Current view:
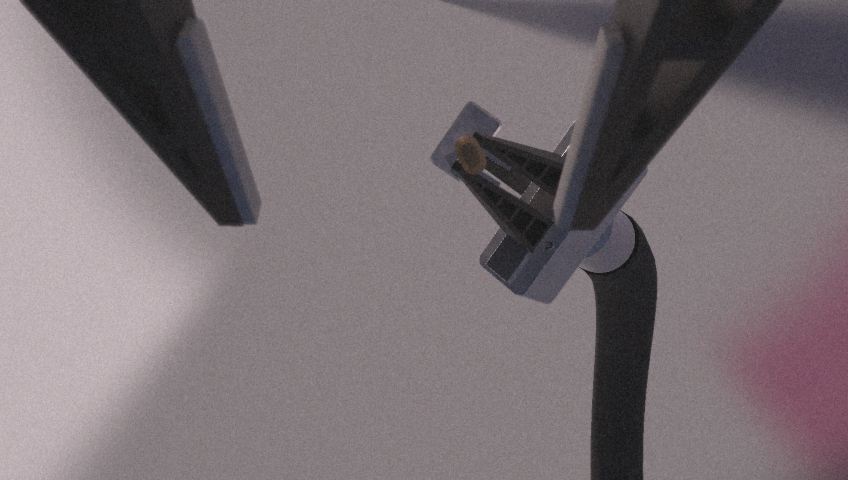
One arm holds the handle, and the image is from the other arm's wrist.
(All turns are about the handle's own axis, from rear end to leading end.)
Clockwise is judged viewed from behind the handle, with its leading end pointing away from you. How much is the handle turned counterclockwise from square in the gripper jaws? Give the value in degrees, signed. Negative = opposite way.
30

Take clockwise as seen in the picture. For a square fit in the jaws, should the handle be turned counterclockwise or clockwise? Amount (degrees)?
counterclockwise, 30°
